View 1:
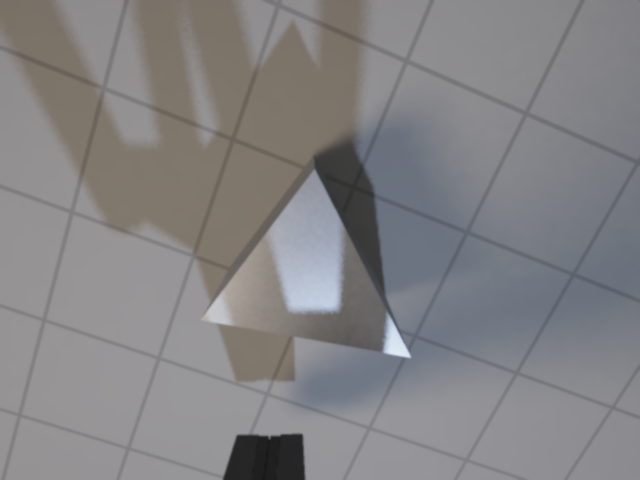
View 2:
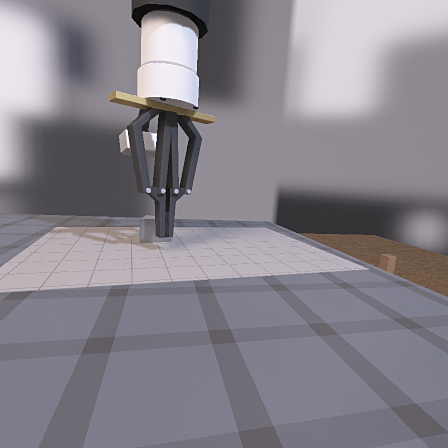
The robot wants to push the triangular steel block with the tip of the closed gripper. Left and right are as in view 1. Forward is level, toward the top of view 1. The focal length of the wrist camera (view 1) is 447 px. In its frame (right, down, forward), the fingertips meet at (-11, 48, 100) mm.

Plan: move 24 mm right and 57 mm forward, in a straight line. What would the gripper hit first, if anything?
The triangular steel block

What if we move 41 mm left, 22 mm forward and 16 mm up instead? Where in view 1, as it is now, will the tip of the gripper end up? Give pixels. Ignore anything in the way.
(22, 418)

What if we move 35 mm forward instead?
(265, 310)
